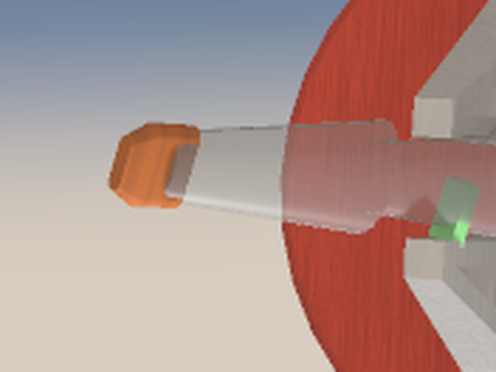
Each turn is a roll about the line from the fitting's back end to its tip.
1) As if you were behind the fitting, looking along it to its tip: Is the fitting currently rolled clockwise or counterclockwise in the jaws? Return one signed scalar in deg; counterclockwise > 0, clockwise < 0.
17.7

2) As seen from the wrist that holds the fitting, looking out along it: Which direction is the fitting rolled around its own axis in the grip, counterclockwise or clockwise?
counterclockwise

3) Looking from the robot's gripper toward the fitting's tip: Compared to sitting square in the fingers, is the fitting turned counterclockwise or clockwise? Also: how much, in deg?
counterclockwise, 17.7 degrees
